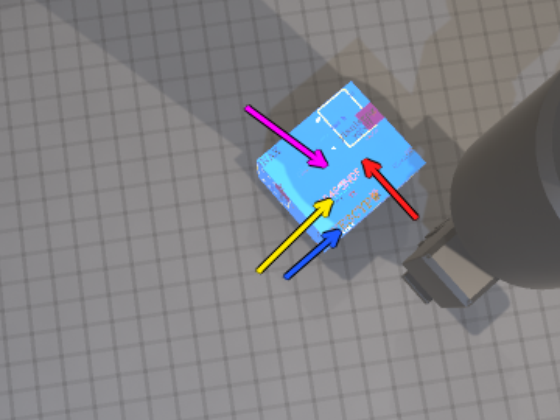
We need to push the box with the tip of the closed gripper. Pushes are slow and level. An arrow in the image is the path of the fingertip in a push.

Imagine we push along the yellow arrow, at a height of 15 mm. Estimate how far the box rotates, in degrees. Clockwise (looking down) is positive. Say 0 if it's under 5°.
-7
